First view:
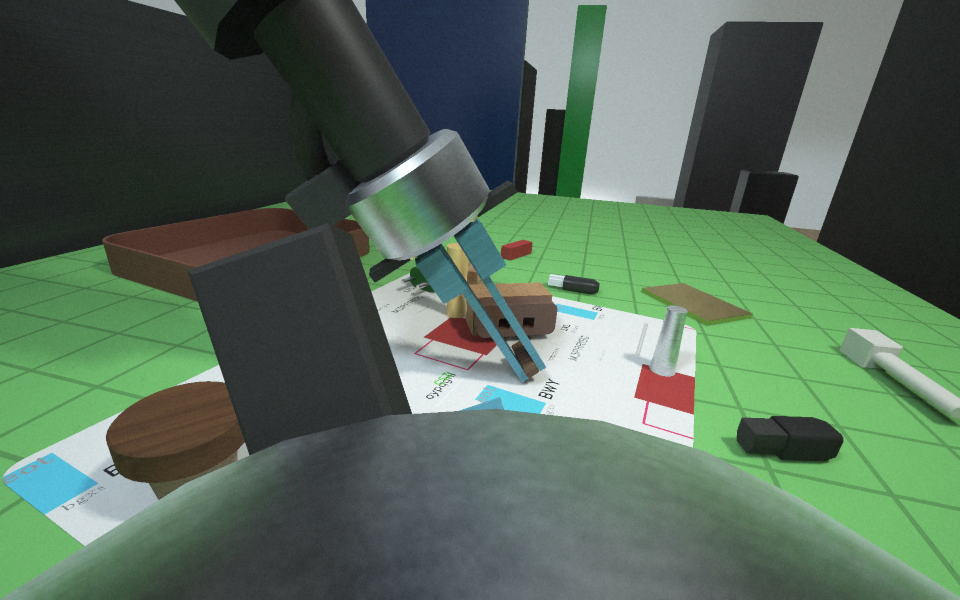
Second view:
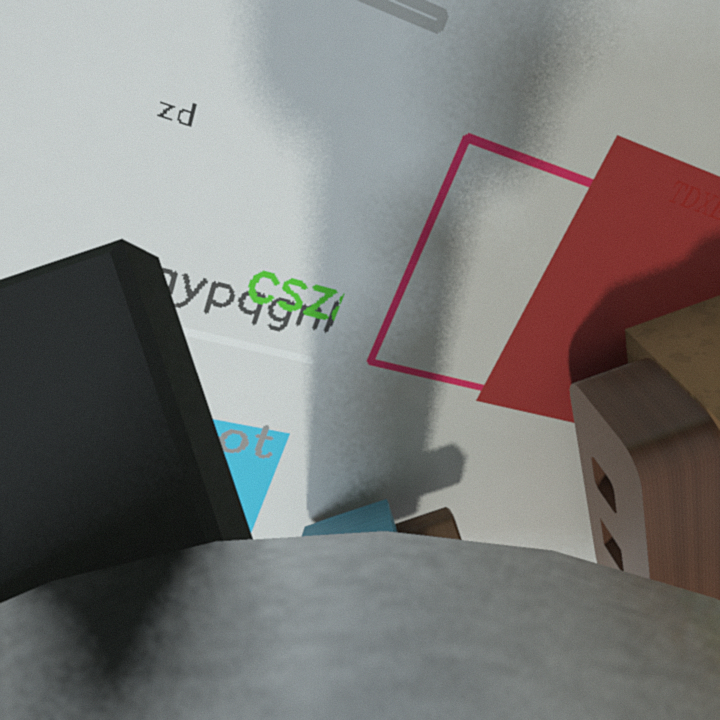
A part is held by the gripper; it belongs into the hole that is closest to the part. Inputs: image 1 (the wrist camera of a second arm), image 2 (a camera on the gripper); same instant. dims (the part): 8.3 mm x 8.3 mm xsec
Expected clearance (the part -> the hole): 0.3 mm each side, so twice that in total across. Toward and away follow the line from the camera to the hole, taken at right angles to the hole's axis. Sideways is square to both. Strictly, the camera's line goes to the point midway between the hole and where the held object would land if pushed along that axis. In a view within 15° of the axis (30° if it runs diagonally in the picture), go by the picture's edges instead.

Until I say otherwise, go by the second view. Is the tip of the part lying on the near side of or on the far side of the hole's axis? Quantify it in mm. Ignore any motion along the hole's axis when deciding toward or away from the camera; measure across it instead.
Far side, 4 mm

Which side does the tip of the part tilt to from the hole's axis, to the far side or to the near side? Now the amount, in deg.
Far side, 1°

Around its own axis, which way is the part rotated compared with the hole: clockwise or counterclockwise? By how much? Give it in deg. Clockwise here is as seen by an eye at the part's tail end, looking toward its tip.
Counterclockwise, 33°
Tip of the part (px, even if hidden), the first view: (518, 346)
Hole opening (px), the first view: (504, 323)
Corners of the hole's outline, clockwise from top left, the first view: (499, 318), (510, 318), (509, 329), (498, 329)
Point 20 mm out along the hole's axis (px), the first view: (512, 336)
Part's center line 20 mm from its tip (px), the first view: (526, 362)
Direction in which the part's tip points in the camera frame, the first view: [-0.19, -0.39, 0.90]
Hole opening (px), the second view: (603, 484)
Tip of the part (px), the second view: (457, 529)
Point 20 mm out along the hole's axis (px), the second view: (501, 521)
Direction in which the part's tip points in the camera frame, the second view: [0.95, -0.32, 0.00]
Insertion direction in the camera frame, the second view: [0.94, -0.34, -0.01]
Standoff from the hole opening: 28 mm
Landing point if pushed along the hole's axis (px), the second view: (595, 480)
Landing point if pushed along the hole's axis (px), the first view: (507, 328)

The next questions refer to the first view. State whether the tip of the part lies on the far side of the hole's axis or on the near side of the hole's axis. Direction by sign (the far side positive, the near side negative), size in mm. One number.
4

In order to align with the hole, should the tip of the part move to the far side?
No
